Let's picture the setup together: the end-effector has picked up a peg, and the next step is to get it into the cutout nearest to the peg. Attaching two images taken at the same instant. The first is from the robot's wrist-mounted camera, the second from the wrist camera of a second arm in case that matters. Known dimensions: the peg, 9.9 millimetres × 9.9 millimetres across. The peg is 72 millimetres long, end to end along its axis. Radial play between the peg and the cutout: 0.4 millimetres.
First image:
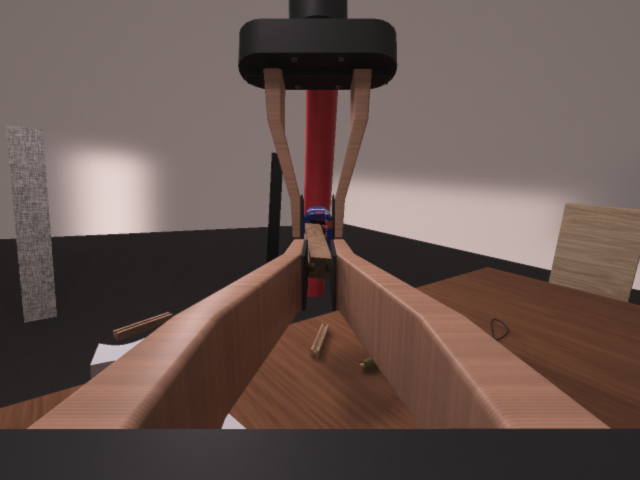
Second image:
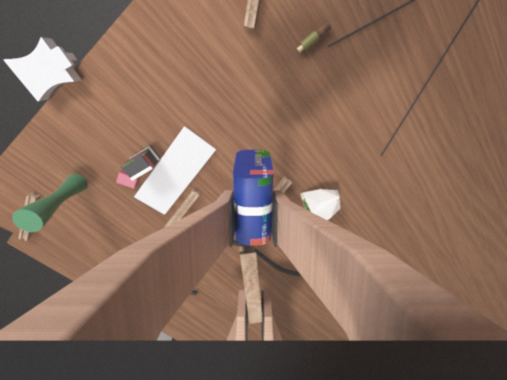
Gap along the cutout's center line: 11 mm
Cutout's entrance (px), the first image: (317, 227)
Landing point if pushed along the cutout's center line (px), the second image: (247, 234)
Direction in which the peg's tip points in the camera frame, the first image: [-0.08, -0.24, 0.97]
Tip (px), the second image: (247, 248)
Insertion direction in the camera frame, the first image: [0.00, -0.19, 0.98]
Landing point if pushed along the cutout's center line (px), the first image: (312, 228)
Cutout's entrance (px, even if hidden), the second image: (253, 234)
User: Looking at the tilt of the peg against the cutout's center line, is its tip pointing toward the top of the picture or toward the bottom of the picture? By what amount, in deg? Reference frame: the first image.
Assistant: Up, 3.3°
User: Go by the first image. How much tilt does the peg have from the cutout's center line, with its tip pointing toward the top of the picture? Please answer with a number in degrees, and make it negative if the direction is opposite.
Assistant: 3.3
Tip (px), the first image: (311, 230)
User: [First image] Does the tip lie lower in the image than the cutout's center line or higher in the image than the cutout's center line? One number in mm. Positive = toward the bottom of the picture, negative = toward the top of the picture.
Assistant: 0
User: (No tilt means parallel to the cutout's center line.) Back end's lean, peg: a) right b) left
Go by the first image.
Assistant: a
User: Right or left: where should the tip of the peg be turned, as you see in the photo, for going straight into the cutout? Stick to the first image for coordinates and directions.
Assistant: right
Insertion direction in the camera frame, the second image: [0.00, -0.89, -0.45]
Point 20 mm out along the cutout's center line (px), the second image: (253, 259)
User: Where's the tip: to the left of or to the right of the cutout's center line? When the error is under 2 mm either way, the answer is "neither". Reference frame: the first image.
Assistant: Left
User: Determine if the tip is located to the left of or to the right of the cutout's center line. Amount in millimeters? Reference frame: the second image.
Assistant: Left, 4 mm
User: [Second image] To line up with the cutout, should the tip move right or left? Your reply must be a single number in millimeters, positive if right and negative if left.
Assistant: 4
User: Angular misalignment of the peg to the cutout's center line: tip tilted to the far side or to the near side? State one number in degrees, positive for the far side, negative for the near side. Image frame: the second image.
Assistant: -3.3
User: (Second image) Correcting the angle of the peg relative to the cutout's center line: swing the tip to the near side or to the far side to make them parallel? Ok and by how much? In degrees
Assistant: Far side, 3.3°
